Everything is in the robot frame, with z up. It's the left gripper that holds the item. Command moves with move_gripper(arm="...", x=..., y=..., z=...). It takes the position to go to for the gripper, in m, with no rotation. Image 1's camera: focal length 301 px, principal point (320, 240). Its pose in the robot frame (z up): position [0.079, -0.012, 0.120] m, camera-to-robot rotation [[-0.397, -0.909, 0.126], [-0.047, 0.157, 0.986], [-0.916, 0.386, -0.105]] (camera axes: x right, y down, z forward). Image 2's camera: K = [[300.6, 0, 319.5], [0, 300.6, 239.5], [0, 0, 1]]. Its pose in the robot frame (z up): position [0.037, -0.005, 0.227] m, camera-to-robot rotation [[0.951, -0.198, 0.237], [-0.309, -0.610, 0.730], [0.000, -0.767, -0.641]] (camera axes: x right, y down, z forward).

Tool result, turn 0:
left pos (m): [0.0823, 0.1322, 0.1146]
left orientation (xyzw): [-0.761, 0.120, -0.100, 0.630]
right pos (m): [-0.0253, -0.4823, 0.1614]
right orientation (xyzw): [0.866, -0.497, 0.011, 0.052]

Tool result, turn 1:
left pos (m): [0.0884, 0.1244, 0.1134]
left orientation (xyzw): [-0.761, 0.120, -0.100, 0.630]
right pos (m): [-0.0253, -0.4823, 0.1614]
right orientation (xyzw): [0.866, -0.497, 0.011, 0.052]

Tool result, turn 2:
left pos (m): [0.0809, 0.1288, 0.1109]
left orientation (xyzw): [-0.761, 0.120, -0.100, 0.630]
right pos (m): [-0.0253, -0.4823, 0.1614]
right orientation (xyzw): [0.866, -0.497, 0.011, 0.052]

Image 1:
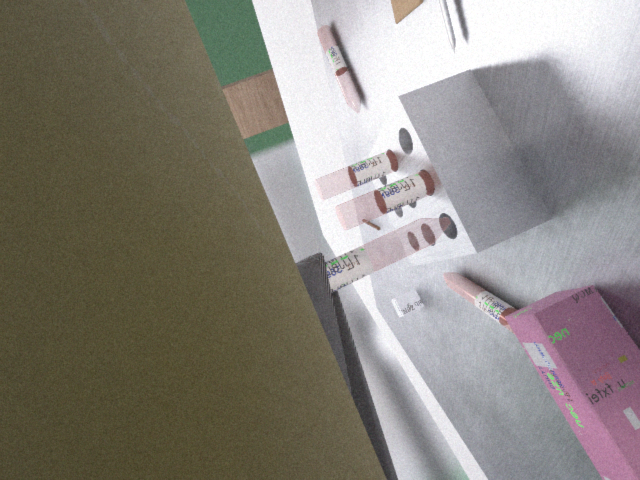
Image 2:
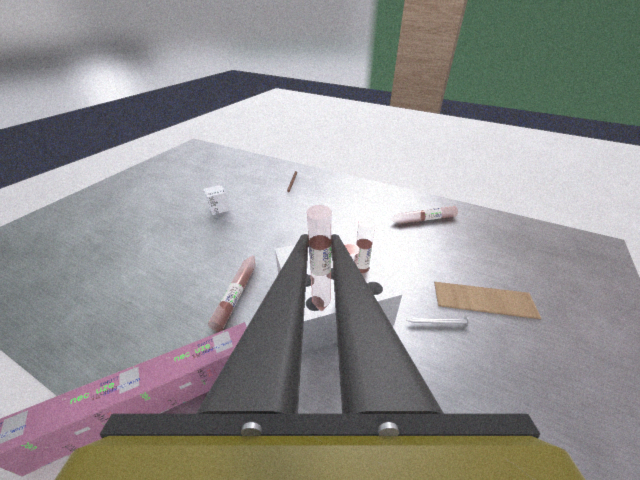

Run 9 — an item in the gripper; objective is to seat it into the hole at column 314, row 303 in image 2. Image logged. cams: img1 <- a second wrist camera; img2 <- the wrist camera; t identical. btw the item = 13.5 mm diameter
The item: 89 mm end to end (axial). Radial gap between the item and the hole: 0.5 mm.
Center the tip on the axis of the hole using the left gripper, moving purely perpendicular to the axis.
move_gripper(arm="left", x=0.0786, y=0.1385, z=0.1109)
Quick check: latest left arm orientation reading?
[-0.761, 0.120, -0.100, 0.630]
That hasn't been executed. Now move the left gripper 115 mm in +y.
move_gripper(arm="left", x=0.0809, y=0.2438, z=0.1109)
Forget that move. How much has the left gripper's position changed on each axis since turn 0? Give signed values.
[-0.0014, -0.0034, -0.0037]
